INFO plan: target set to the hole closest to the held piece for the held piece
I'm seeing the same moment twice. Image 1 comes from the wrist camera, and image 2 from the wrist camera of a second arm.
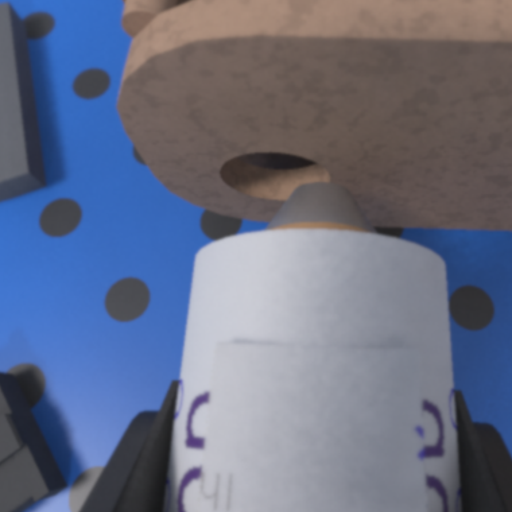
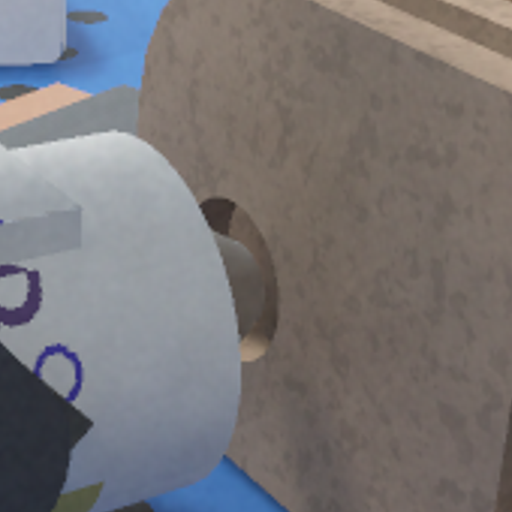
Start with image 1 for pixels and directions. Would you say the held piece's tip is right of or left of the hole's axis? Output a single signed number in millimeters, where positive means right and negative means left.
6.5
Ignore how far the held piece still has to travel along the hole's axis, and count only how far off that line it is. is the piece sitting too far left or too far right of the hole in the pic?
too far right
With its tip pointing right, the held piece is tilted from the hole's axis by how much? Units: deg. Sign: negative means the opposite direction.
0.0
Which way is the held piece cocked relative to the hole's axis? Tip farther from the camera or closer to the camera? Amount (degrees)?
0.0 degrees
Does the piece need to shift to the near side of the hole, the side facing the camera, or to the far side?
far
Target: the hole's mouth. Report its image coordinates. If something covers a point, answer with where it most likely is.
(275, 178)
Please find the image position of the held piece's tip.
(322, 194)
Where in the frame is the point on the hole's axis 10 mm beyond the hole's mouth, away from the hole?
(270, 245)
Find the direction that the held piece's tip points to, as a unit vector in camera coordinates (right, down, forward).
[0.03, -0.92, 0.39]
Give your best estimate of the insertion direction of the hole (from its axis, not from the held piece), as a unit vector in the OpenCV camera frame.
[0.03, -0.92, 0.39]
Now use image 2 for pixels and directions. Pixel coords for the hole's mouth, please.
(229, 279)
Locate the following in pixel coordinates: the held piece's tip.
(239, 283)
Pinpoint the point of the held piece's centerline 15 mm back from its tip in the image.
(90, 320)
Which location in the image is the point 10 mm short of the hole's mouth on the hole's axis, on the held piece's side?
(137, 302)
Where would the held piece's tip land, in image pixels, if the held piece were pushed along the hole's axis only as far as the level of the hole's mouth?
(274, 274)
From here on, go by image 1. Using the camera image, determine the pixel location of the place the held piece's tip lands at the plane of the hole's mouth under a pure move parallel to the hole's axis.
(322, 168)
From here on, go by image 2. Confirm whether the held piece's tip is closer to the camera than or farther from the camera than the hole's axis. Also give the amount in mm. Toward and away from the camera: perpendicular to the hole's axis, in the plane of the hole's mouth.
7.6 mm closer
